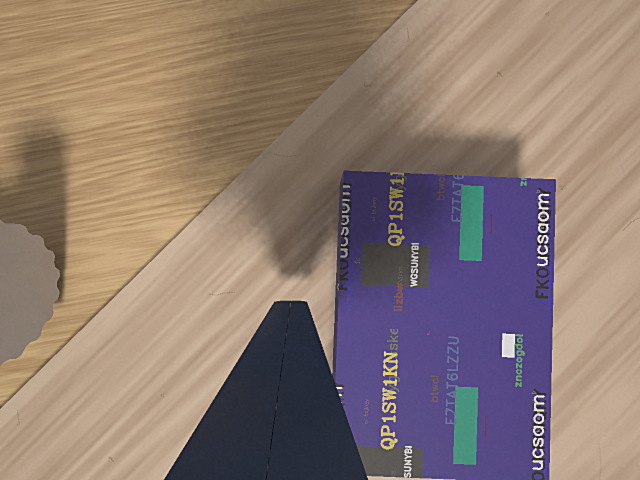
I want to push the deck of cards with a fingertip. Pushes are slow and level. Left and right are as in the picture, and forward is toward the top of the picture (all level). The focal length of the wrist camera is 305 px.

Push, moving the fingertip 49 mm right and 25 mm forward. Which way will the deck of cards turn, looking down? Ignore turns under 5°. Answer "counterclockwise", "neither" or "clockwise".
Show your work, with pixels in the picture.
The push goes from [291, 305] to [429, 236].
In the picture, it goes mostly right.
The center of mass is at [433, 318].
The push's line passes above the center of mass.
Pushing right, above the center of mass, turns it clockwise.
Answer: clockwise
